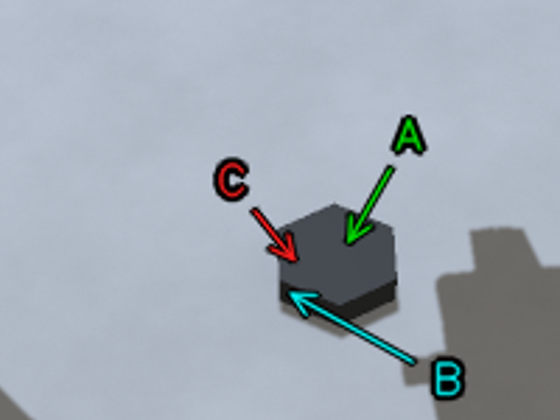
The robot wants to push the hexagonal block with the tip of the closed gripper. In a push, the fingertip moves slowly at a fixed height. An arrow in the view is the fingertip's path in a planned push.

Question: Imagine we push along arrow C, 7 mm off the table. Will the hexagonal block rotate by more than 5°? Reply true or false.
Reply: true
